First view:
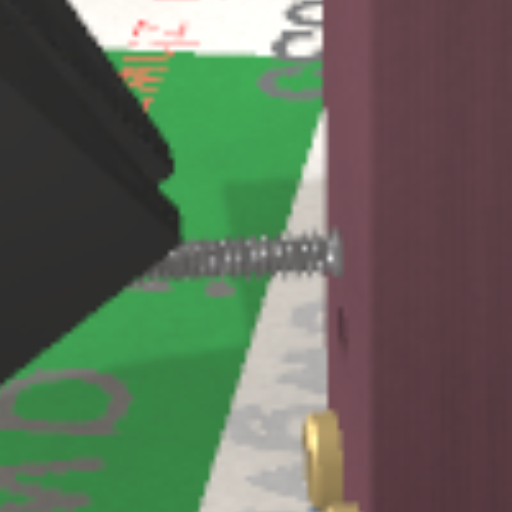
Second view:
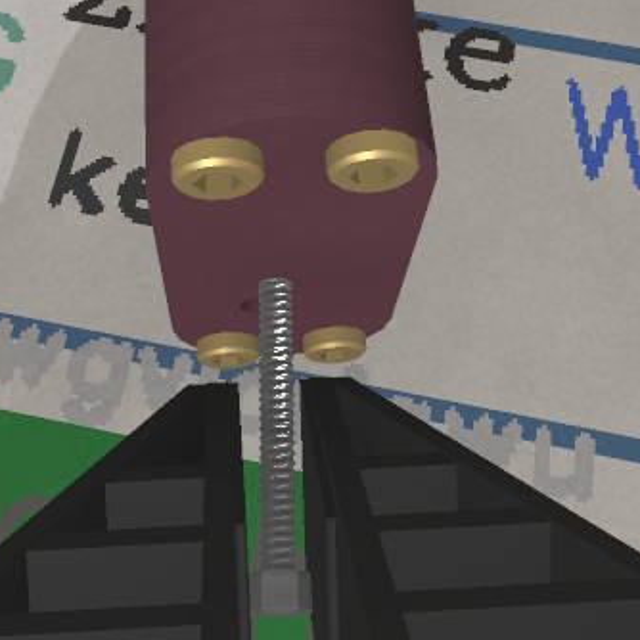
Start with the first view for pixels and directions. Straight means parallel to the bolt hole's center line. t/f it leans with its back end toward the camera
false
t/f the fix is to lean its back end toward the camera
true
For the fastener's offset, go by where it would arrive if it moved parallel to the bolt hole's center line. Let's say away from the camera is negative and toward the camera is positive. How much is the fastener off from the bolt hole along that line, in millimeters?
+4.0 mm
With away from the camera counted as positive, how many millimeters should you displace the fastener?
4.0 mm
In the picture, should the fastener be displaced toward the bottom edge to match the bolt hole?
Yes
